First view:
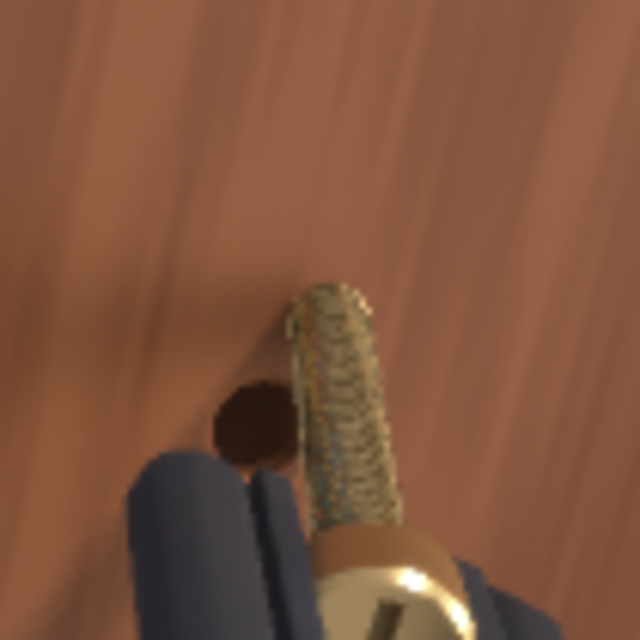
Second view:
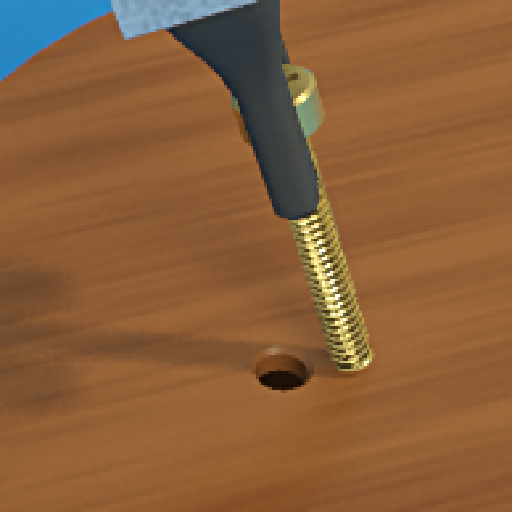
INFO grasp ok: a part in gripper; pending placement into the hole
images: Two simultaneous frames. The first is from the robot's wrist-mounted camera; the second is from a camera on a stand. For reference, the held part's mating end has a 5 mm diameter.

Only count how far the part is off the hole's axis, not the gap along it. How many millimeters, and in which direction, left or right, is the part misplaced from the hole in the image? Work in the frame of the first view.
3.9 mm, right

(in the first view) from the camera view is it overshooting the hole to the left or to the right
to the right

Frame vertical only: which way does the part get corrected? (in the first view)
Toward the bottom

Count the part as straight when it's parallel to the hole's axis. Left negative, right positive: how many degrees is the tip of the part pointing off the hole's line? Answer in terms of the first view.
12.7°

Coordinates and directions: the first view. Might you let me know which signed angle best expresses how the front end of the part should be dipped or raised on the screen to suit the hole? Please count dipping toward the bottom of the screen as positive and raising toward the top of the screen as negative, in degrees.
+11.5°

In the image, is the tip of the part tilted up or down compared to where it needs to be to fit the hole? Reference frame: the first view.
up
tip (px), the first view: (329, 315)
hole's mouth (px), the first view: (262, 431)
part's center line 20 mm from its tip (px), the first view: (348, 465)
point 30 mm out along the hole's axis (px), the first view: (414, 585)
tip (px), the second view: (353, 360)
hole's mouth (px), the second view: (281, 368)
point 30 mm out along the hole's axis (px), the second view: (295, 170)
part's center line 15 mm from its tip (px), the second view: (323, 261)
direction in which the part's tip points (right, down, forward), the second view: [0.31, 0.76, 0.57]
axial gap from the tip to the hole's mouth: 0.8 mm
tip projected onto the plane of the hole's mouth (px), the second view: (352, 364)
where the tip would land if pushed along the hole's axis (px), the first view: (325, 313)

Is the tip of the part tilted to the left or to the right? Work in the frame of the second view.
The tip is tilted to the right.

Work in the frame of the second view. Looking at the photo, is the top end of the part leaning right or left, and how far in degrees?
Left, 17.0°
